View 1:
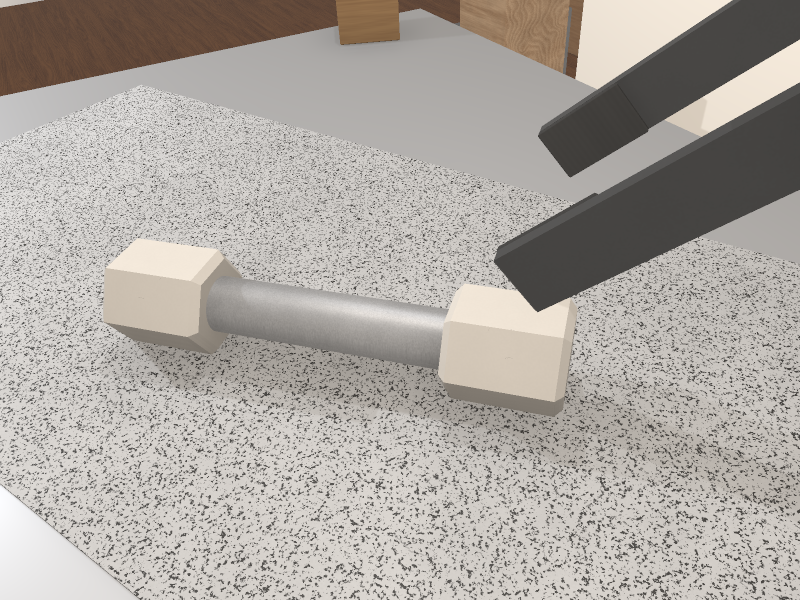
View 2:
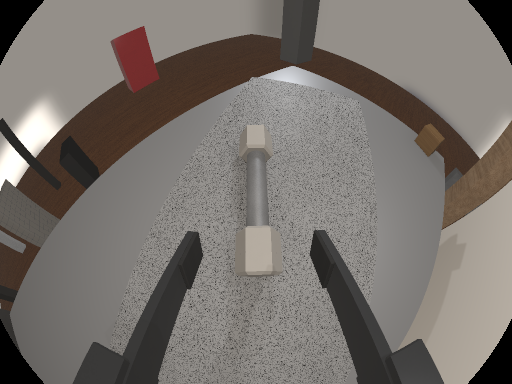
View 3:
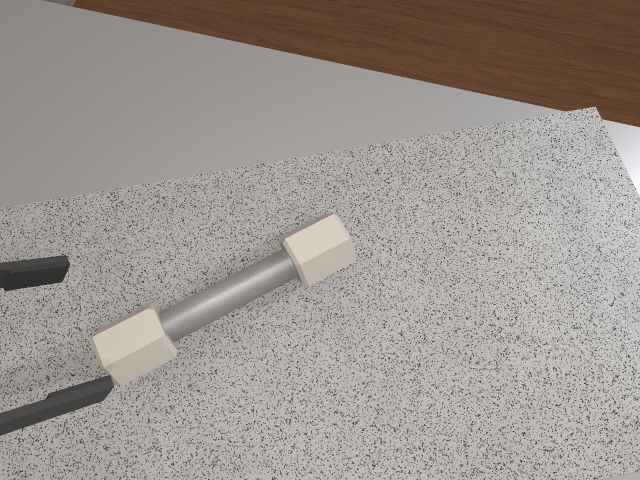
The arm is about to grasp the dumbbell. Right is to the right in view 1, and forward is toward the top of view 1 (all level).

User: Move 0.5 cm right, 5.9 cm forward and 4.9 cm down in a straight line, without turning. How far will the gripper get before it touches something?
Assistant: About 5.9 cm
